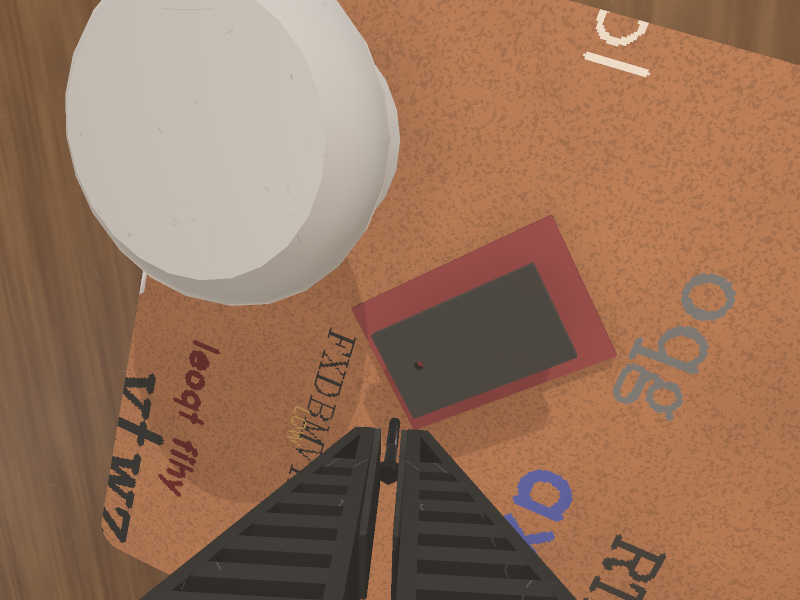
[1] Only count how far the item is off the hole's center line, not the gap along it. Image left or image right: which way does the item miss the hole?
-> Image right
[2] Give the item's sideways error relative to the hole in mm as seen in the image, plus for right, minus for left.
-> +5 mm
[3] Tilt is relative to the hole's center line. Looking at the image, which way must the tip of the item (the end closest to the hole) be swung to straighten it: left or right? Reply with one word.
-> right
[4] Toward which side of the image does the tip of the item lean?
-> Left
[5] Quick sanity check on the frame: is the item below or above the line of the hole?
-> Above
